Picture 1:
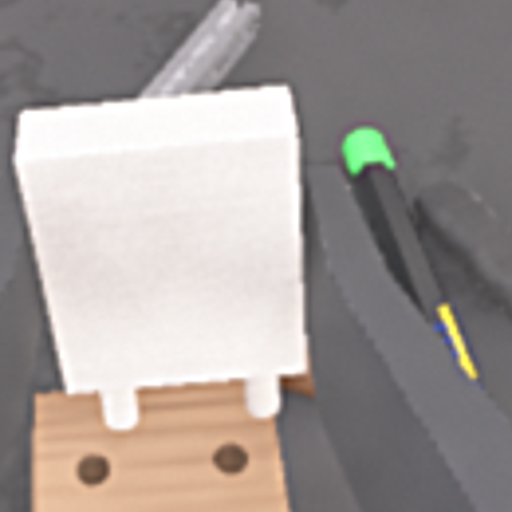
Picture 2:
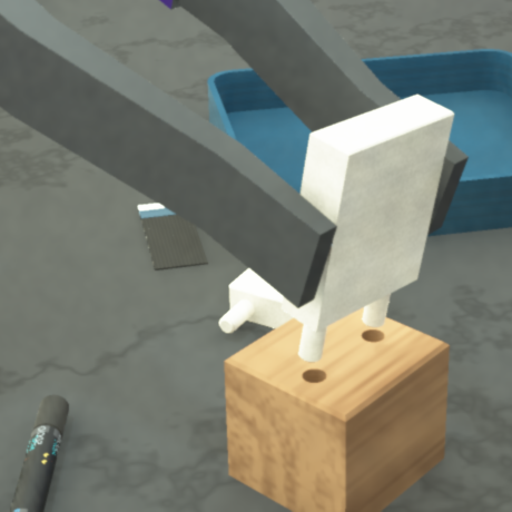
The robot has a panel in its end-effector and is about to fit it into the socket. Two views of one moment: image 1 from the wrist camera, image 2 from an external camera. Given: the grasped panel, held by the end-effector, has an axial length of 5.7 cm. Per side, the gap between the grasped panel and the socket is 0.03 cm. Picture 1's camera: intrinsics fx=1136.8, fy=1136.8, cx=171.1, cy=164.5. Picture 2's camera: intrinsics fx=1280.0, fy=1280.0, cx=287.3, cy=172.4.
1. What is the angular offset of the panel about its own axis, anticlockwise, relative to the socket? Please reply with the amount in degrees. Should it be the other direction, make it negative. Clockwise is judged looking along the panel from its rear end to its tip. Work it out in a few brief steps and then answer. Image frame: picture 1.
Across its tip, its midline runs from (106, 420) to (278, 405)
Matched to the socket, that would run from (106, 422) to (278, 403)
So it's rolled about 2° clockwise
Final answer: -2
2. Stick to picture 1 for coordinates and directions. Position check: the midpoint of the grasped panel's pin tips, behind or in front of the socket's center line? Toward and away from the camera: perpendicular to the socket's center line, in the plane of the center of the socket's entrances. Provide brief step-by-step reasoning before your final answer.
Picture 1: tip at (192, 413), socket at (162, 464)
Picture 2: tip at (342, 339), socket at (344, 355)
Let g be the gap along the axis, d the offset away from picture 1's camera, and s the offset to the right in picture 1
s ≈ 5.3 mm
In picture 1 it looks 7.6 mm out along the axis: 0.5 g + 0.86 d - 0.02 s = 7.6
In picture 2 it looks 3.7 mm out along the axis: 0.83 g - 0.36 d - 0.42 s = 3.7
Solving: g = 8.8 mm, d = 3.8 mm
Final answer: behind
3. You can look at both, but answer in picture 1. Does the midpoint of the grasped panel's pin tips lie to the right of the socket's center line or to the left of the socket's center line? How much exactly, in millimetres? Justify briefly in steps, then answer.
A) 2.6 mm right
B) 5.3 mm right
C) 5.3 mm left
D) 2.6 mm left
Tip at (192, 413), socket at (162, 464)
Gap along the axis ≈ 8.8 mm
Pushed straight in, it lands at (193, 442)
Its miss has a component of 32.1 px to the right
Scale that way ≈ 6.05 px/mm
Offset = 32.1 / 6.05 = 5.3 mm
Final answer: B
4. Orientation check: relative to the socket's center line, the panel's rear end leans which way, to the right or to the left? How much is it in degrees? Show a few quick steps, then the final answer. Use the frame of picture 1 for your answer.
Tip at (192, 413)
50 mm back along its center line: (160, 165)
If it were straight, that would be at (187, 200)
The difference has a component of 25.2 px to the left
At about 7.56 px/mm, that's 25.2 / 7.56 = 3.3 mm
Its rear end leans asin(3.3 / 50) = 4° that way, so its tip points to the right
Final answer: left, 4°
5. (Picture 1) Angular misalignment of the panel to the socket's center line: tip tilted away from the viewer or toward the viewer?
toward
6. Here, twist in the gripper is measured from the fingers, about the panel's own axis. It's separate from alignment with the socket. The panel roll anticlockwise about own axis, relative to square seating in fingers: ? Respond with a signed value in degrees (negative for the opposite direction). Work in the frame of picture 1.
2
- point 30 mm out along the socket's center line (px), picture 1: (155, 357)
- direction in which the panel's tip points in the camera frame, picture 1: [0.10, 0.80, 0.60]
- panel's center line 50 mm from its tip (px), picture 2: (379, 152)
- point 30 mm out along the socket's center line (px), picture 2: (345, 246)
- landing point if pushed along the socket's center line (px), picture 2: (342, 370)
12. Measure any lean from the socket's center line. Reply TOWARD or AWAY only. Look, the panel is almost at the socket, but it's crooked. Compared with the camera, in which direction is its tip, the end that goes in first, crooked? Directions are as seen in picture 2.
AWAY
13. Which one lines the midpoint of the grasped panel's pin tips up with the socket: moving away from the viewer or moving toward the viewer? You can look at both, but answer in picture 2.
away
